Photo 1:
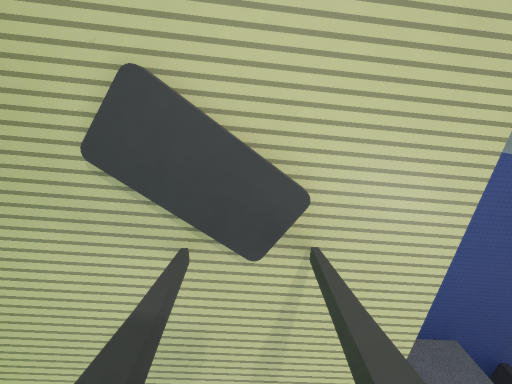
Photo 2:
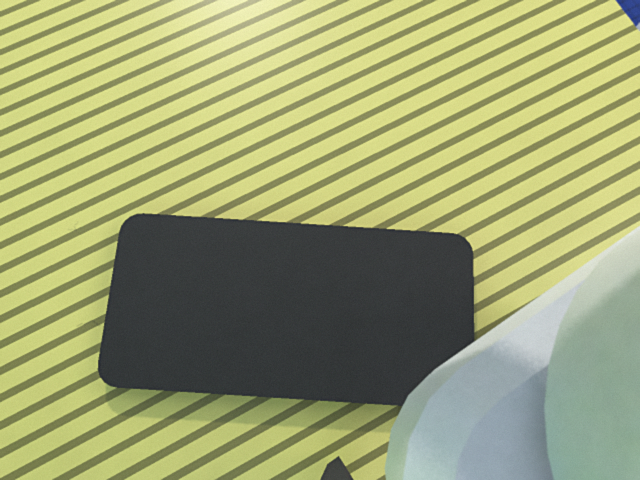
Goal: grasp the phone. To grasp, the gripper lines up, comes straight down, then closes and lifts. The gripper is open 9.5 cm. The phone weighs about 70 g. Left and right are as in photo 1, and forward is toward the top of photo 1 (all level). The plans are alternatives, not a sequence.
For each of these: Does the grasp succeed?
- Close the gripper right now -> No.
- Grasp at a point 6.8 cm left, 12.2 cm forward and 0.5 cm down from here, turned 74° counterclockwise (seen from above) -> No.
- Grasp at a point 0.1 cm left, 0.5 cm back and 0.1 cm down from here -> No.
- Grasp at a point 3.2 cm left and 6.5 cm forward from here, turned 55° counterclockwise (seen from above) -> Yes.
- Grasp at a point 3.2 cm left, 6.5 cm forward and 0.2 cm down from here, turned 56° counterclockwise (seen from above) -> Yes.
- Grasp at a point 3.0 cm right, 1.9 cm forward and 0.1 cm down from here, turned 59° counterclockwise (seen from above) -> No.
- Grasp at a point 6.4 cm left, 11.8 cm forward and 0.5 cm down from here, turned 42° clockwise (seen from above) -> No.
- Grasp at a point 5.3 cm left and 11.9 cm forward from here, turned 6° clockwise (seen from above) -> No.
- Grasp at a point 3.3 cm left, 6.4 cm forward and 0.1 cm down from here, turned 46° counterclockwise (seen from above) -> Yes.
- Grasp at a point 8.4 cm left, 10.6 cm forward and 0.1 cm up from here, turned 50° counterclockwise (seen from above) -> Yes.
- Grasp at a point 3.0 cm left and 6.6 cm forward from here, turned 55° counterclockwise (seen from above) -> Yes.
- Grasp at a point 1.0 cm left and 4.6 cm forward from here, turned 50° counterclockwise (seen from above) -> Yes.
